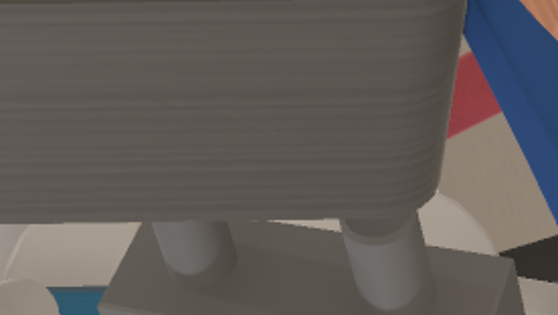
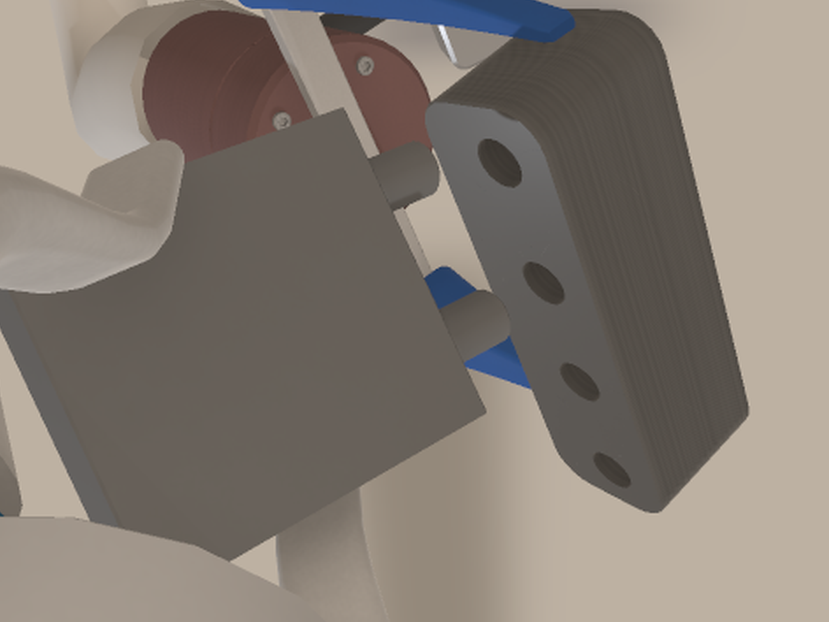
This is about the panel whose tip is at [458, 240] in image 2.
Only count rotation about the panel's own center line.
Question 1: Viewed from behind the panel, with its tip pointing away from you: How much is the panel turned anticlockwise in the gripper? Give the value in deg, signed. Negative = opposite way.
28.6
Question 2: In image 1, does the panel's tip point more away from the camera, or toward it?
toward
